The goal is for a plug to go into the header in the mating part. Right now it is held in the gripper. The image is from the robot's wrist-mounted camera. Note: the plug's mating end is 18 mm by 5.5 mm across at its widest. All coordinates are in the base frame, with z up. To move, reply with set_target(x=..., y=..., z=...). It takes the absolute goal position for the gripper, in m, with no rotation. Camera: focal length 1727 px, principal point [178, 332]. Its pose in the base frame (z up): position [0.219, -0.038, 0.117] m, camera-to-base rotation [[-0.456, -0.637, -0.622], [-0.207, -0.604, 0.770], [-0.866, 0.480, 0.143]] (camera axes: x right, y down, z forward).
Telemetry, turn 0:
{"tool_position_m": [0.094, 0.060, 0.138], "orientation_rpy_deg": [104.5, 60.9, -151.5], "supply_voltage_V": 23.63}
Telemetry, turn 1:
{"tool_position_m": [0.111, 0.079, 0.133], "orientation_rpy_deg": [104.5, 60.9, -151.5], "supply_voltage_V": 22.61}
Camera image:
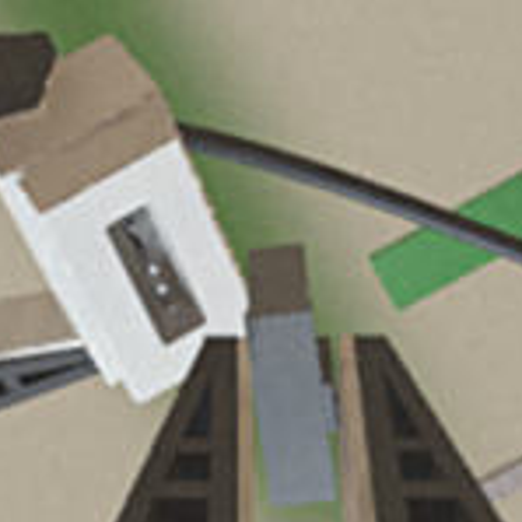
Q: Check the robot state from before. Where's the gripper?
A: [0.111, 0.079, 0.133]
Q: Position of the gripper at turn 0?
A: [0.094, 0.060, 0.138]
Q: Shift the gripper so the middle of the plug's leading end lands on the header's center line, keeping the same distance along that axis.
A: set_target(x=0.108, y=0.078, z=0.140)
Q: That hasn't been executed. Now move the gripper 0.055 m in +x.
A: set_target(x=0.166, y=0.079, z=0.133)
